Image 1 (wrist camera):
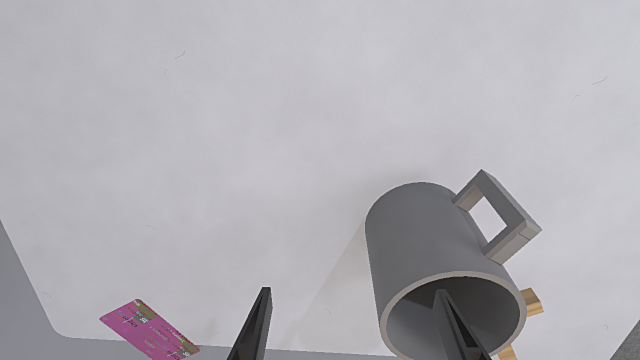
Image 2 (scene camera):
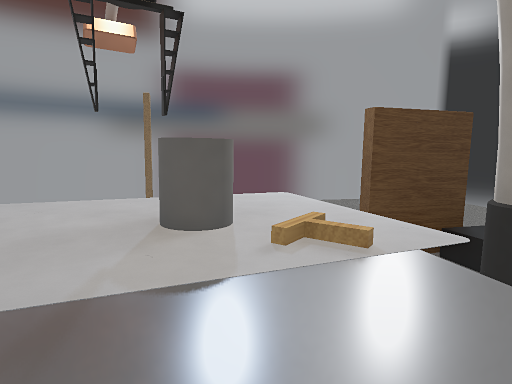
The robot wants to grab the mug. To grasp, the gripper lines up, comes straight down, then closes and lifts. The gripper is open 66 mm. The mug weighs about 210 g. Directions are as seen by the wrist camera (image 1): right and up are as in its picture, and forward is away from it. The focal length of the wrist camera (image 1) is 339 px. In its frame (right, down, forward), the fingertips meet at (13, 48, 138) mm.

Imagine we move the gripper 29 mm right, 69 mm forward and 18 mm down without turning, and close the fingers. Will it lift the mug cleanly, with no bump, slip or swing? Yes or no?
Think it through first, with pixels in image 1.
Open fingertips: (335, 288) and (444, 289)
Their height above the table: 63 mm
Way in: clear.
The fingers overlap it by 25 mm from their tips.
Width at the pads: 4 mm
Once gripped, the pads press on it head-on.
Weight: about 210 g
Center of mass: (433, 253), 41 mm horizontally from the middle of where it's gripped
The pads can hold that.
Answer: Yes

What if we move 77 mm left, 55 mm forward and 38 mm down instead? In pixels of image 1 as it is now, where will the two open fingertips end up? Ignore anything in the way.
(150, 331) and (265, 333)

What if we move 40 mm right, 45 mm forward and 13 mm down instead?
(357, 293) and (481, 294)
